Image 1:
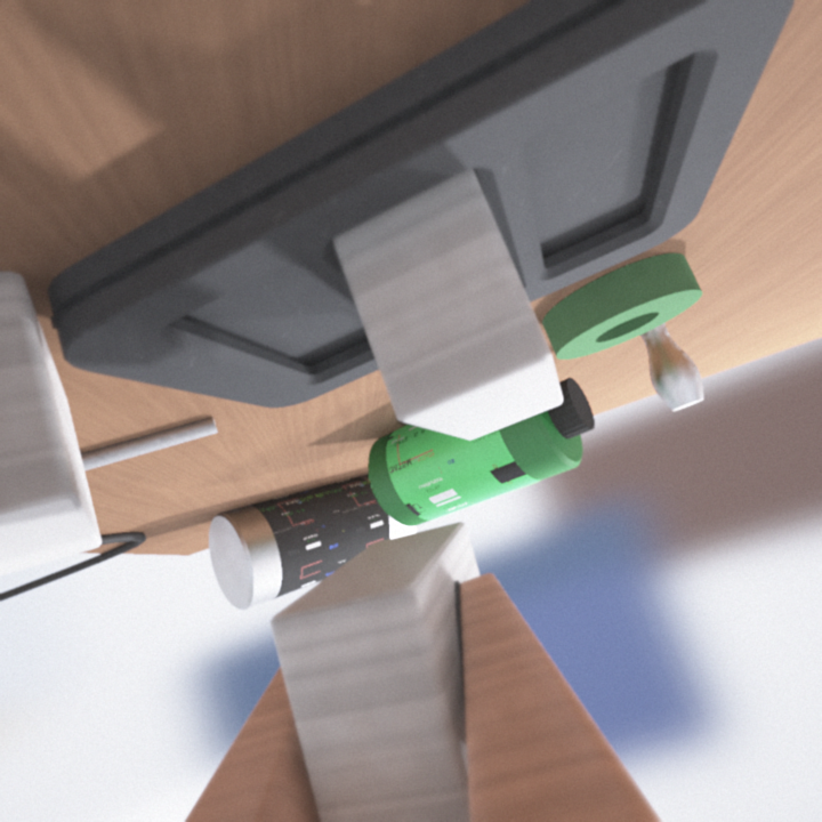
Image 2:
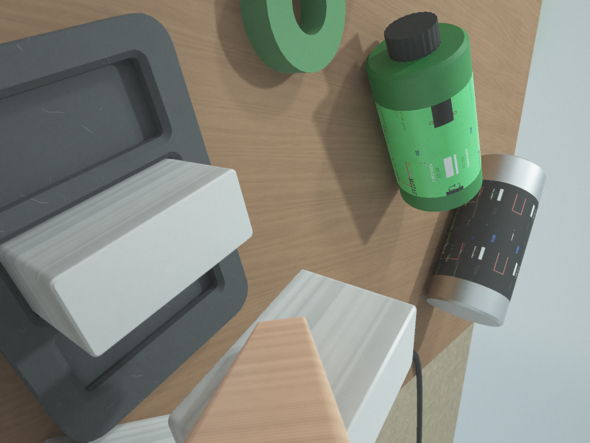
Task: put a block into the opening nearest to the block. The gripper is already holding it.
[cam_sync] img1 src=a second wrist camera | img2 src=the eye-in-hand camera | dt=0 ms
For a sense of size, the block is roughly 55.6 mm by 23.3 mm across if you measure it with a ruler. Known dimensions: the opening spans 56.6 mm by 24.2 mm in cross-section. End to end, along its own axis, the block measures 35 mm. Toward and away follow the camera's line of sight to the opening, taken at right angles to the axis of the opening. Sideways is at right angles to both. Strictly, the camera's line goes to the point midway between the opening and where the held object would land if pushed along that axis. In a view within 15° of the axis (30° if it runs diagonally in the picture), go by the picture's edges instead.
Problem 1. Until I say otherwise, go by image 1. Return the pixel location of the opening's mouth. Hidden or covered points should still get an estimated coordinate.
[305, 340]
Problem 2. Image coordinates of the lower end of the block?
[387, 558]
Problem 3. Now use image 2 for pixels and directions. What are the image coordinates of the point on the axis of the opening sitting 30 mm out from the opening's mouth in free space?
[211, 342]
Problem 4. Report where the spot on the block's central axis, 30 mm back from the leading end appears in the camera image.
[354, 408]
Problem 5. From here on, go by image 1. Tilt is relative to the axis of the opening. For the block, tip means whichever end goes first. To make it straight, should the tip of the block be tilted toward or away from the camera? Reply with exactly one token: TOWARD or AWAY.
AWAY
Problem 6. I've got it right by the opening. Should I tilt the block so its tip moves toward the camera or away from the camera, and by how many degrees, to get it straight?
Tip away from the camera, 7°
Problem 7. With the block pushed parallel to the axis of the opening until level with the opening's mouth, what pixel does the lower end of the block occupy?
[312, 338]
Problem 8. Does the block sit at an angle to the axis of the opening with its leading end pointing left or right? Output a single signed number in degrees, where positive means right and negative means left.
+3
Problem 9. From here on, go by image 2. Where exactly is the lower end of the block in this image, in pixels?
[251, 359]
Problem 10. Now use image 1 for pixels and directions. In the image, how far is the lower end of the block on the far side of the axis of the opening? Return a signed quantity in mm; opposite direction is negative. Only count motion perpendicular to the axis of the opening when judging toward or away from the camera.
0
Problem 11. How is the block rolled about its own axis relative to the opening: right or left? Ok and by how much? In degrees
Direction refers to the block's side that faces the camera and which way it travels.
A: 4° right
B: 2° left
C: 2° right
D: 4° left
C
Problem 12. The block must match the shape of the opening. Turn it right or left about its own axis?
Left
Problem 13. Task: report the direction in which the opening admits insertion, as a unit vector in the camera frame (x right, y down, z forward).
[-0.34, -0.92, 0.19]
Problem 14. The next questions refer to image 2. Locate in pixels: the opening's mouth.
[152, 310]
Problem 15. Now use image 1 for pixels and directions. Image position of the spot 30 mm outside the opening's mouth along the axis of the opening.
[352, 478]
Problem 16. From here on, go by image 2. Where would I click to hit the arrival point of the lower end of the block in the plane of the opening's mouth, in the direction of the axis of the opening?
[151, 306]
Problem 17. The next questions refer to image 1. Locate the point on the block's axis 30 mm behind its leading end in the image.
[430, 717]
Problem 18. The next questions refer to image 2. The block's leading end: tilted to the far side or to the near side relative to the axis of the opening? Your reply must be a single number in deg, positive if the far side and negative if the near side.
-8
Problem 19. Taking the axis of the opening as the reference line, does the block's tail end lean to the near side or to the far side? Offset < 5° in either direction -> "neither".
Far side
